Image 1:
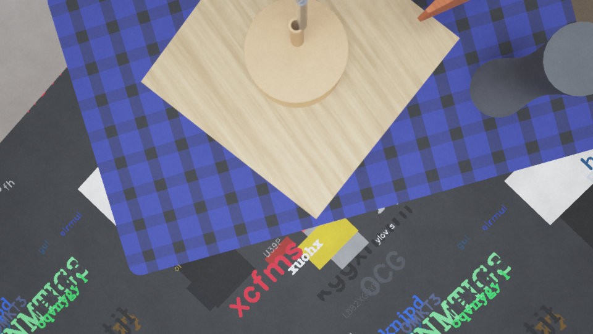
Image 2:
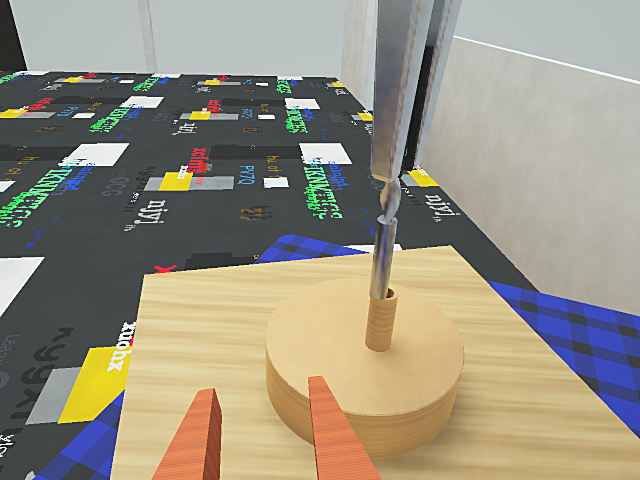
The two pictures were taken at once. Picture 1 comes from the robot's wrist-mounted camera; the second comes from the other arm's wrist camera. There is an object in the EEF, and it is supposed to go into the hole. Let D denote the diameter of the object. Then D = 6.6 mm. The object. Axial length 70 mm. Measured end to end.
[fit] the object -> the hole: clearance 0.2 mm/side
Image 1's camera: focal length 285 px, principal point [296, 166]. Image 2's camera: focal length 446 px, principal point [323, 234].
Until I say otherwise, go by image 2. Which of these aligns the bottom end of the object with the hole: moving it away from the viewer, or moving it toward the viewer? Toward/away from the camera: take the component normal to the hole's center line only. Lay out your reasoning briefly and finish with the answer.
Image 2: bottom at [377, 295], hole at [384, 291]
Image 1: bottom at [302, 25], hole at [296, 24]
Let g be the gap along the axis, d the offset away from image 2's camera, and s the offset to the right in image 2
s ≈ -2.2 mm
In image 2 it looks -1.7 mm out along the axis: 0.82 g + 0.58 d = -1.7
In image 1 it looks 3.8 mm across the axis (right is positive): -0.92 d - 0.38 s = 3.8
Solving: g = 0.2 mm, d = -3.2 mm
Answer: away
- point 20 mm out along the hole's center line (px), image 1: [294, 9]
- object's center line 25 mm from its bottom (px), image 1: [301, 5]
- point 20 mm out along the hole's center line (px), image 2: [391, 244]
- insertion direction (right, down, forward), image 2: [-0.04, 0.88, 0.48]
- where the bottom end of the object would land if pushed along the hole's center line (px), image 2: [377, 296]
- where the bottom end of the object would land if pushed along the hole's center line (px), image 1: [302, 25]
